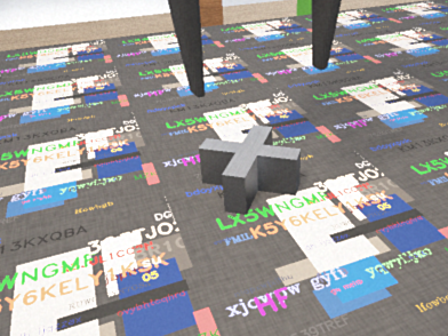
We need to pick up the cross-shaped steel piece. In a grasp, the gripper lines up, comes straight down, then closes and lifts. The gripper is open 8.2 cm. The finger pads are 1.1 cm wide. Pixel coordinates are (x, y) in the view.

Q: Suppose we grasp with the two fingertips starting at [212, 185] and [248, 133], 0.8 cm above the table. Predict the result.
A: It's held firmly, and lifts cleanly.
